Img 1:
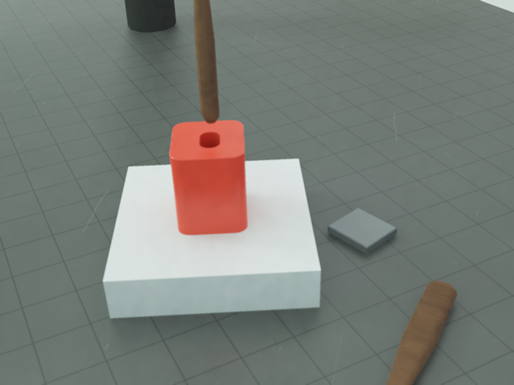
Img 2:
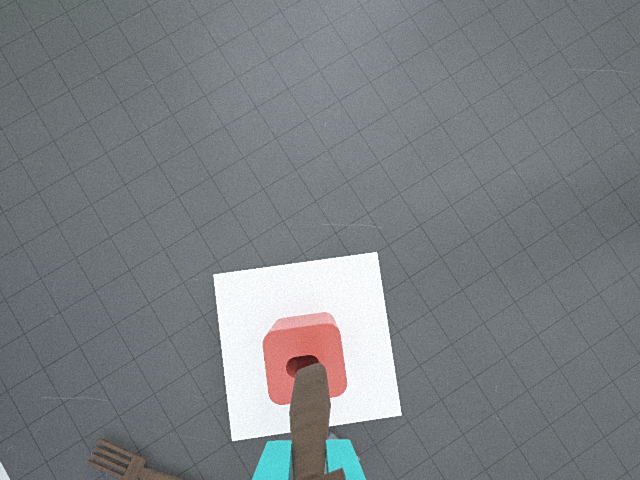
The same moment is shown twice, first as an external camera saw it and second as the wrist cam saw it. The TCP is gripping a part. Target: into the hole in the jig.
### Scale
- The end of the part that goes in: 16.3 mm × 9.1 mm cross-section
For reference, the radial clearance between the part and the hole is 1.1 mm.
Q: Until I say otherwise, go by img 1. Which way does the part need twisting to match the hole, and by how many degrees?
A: Clockwise, 12°
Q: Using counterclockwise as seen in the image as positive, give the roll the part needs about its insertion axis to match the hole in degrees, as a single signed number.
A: -12
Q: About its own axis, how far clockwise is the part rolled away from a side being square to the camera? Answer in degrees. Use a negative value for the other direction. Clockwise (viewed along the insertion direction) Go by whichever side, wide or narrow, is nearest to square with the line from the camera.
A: -9
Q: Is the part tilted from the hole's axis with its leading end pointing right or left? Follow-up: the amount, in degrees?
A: 0°
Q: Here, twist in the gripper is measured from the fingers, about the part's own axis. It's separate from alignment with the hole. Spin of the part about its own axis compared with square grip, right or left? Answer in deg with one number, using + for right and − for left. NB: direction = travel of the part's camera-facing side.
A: 20
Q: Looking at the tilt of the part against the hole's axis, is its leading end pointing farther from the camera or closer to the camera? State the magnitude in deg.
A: 0°
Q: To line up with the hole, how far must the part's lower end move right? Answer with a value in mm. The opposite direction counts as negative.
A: -1.1
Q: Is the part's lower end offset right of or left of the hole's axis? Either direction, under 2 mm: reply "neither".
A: neither
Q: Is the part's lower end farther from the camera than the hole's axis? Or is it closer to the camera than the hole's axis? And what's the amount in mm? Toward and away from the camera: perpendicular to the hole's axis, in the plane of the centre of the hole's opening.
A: 4.2 mm farther
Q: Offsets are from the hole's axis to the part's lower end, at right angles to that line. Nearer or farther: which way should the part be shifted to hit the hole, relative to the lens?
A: Nearer
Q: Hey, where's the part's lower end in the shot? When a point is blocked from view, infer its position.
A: [210, 119]
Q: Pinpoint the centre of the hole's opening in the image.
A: [209, 139]
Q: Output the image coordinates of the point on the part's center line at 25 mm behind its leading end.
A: [207, 76]
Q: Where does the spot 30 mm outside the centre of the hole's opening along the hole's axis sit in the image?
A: [205, 88]
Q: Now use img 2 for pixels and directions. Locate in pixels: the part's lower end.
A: [310, 372]
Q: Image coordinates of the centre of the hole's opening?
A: [302, 366]
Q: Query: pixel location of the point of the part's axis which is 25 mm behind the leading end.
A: [310, 389]
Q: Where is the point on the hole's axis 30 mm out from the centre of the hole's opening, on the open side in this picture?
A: [301, 385]
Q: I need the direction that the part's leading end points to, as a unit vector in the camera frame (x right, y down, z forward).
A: [-0.02, 0.08, 1.00]
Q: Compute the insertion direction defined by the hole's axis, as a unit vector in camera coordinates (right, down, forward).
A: [-0.02, 0.08, 1.00]
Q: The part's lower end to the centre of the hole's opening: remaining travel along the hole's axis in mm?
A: 10.0 mm
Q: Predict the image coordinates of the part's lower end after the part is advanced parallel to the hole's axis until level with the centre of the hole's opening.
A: [310, 366]
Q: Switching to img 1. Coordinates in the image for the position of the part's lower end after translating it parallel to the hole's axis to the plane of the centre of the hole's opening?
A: [211, 136]
